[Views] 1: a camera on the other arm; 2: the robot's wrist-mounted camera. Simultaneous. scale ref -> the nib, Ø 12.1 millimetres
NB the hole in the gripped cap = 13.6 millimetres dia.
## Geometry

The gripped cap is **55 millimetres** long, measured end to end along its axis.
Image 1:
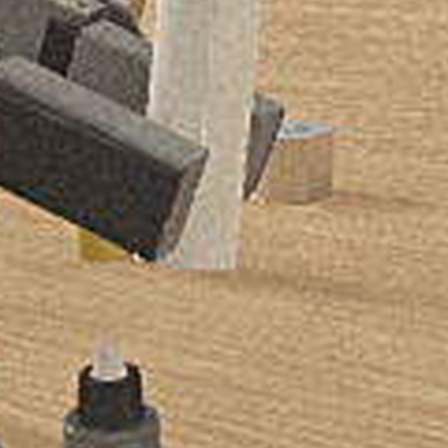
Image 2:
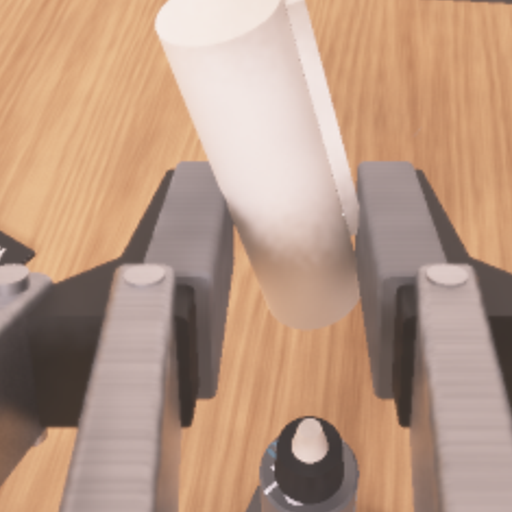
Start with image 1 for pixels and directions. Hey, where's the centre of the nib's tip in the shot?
x=107, y=344
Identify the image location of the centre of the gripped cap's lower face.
x=184, y=263
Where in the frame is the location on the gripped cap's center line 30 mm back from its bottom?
x=203, y=69
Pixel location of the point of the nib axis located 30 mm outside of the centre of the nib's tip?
x=99, y=171
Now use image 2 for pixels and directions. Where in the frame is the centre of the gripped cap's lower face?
x=314, y=290
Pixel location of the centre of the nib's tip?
x=310, y=428
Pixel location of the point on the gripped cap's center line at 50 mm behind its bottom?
x=228, y=38
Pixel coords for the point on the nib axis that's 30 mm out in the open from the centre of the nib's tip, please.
x=312, y=314
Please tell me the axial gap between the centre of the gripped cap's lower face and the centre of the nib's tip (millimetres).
16.3 mm
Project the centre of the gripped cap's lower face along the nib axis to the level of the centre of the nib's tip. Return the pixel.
x=313, y=349
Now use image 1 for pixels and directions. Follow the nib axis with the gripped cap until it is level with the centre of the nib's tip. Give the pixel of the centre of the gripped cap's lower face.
x=186, y=358
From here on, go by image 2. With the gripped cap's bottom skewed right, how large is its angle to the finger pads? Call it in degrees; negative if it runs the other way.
+13
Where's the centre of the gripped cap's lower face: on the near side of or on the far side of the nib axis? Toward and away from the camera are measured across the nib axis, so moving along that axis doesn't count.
far side
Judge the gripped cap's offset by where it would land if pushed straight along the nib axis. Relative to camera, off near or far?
Far
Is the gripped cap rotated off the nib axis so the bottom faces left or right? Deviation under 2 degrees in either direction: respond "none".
right
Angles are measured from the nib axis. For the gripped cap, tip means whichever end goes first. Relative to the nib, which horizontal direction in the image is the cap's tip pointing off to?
Right
